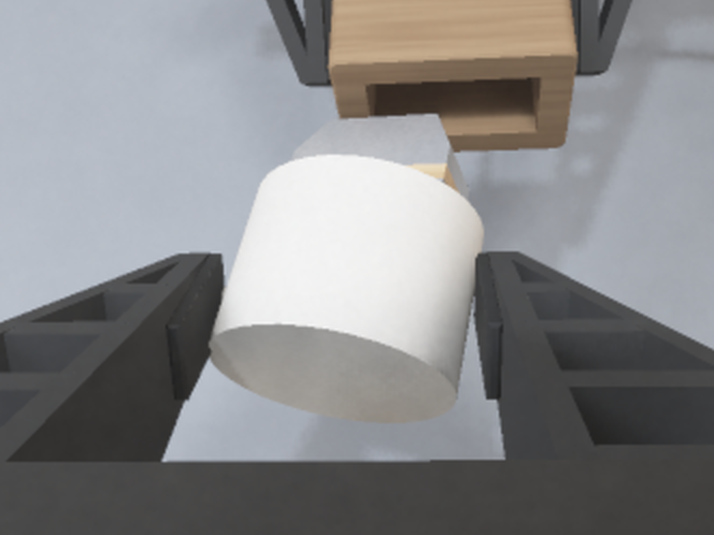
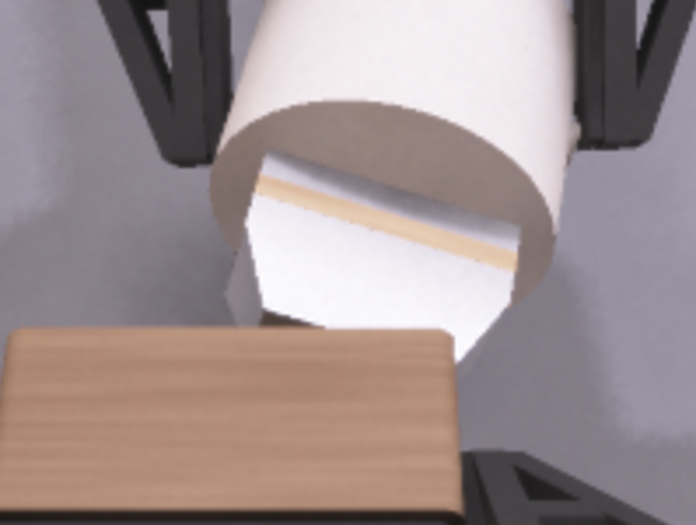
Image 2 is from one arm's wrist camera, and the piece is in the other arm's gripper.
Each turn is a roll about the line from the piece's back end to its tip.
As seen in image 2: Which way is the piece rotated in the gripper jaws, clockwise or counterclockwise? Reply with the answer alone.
clockwise
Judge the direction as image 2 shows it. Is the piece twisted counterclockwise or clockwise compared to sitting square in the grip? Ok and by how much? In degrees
clockwise, 17°
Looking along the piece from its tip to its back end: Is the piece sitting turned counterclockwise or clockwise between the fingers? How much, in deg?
clockwise, 17°
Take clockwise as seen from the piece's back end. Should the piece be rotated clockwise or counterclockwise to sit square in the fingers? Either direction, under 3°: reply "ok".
clockwise
